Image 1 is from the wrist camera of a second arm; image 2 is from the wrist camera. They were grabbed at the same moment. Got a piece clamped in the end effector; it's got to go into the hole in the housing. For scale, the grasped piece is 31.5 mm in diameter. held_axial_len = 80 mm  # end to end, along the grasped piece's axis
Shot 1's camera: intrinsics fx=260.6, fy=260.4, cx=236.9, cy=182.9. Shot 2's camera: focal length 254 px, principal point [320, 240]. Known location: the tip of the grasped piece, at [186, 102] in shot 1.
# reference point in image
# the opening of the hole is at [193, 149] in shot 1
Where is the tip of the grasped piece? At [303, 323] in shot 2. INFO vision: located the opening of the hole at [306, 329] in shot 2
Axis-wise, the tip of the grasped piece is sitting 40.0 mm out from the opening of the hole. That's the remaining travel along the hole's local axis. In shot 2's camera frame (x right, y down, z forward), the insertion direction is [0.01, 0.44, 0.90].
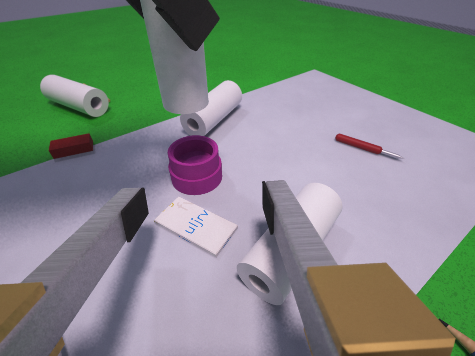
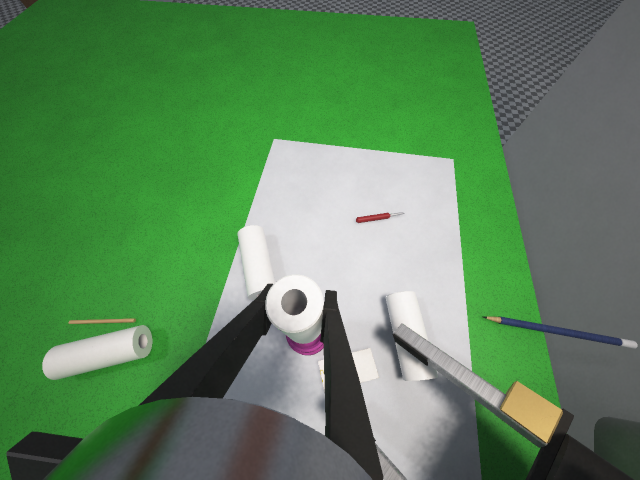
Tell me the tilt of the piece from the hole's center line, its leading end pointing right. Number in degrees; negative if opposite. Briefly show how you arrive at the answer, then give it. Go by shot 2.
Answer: Leading end at [303, 323]
50 mm back along its center line: [298, 311]
If it were straight, that would be at [298, 311]
The difference has a component of 0.1 px left
At about 1.55 px/mm, that's 0.1 / 1.55 = 0.1 mm
Its rear end leans asin(0.1 / 50) = 0° that way
Final answer: 0
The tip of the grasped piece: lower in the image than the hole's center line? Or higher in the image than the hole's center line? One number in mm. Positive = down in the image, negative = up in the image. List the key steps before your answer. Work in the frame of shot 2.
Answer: Leading end at [303, 323], hole at [306, 329]
Gap along the axis ≈ 40.0 mm
Pushed straight in, it lands at [306, 329]
Its miss has a component of 0.0 px up in the image
Scale that way ≈ 1.09 px/mm
Offset = 0.0 / 1.09 = 0.0 mm
Final answer: 0.0
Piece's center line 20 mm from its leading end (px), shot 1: [181, 73]
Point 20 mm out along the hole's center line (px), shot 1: [189, 127]
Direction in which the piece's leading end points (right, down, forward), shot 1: [0.00, 0.72, 0.70]
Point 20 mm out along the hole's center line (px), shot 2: [305, 326]
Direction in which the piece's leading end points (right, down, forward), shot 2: [0.01, 0.44, 0.90]
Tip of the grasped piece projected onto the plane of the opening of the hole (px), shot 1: [193, 149]
